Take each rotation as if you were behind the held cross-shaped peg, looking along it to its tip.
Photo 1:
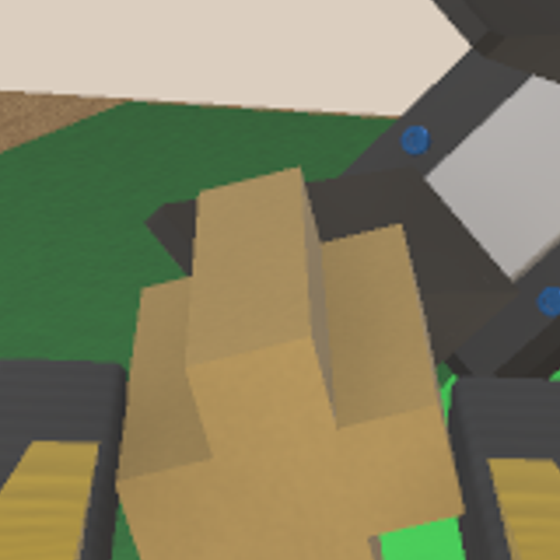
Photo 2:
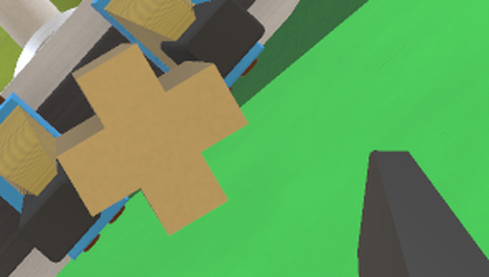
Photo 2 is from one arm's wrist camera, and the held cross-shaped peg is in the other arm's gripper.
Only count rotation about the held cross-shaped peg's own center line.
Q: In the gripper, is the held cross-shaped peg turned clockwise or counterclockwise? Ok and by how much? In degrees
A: 17° counterclockwise
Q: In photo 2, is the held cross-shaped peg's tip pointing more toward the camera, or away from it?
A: toward
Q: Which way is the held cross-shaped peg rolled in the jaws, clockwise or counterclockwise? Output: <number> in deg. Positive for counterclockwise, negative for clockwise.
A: +17
